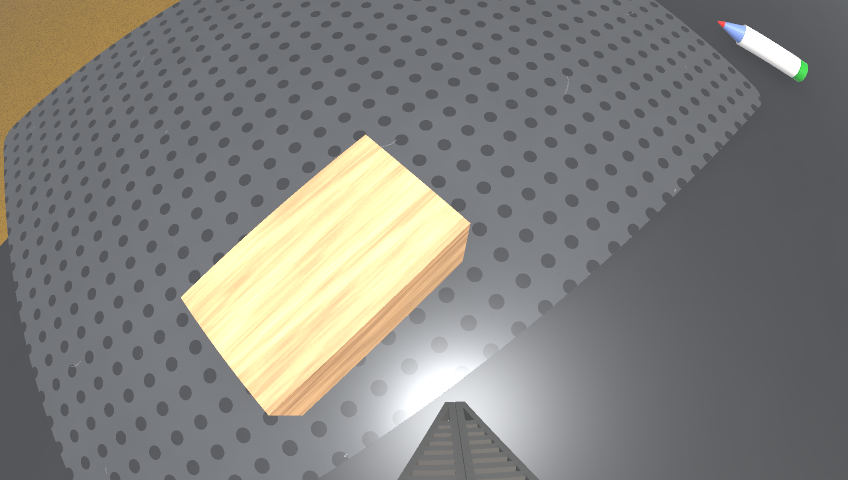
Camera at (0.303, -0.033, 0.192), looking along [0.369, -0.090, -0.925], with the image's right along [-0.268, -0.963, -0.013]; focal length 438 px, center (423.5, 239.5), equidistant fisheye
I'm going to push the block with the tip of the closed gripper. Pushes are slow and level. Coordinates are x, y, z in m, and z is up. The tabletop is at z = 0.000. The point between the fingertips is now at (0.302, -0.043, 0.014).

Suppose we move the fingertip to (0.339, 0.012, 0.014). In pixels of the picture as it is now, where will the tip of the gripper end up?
(300, 353)

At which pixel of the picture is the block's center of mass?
(330, 279)

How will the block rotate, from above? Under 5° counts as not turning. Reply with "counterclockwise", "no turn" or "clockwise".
clockwise
